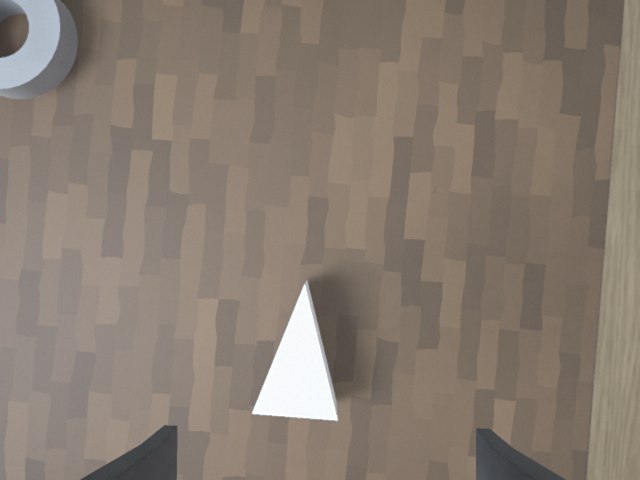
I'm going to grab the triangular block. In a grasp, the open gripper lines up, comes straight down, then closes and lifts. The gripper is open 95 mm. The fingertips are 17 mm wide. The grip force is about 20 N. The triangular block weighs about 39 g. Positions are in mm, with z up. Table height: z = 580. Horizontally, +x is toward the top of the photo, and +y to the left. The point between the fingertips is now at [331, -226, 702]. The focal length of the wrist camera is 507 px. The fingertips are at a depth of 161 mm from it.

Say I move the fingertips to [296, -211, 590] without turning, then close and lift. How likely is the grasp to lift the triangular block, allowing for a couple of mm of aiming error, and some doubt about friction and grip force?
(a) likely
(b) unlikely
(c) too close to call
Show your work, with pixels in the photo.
Open fingertips: [210, 429] and [386, 431]
Their height above the table: 10 mm
Way in: clear.
Between the pads: nothing. They close 4 mm to the side of it.
Answer: b
